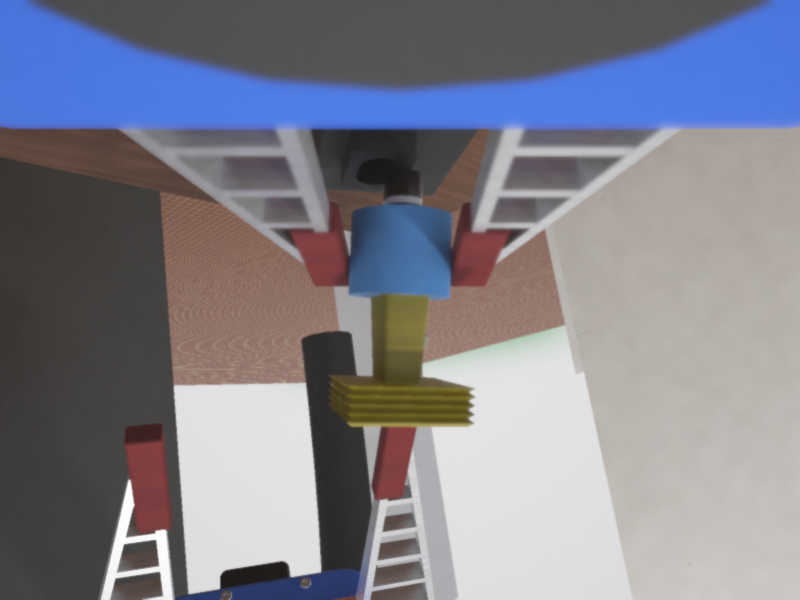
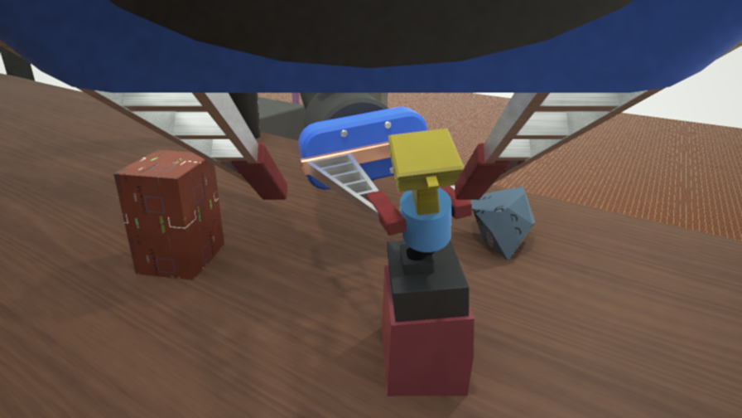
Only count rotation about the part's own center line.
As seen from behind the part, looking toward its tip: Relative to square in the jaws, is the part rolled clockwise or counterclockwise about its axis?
Clockwise

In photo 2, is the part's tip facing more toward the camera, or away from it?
Away
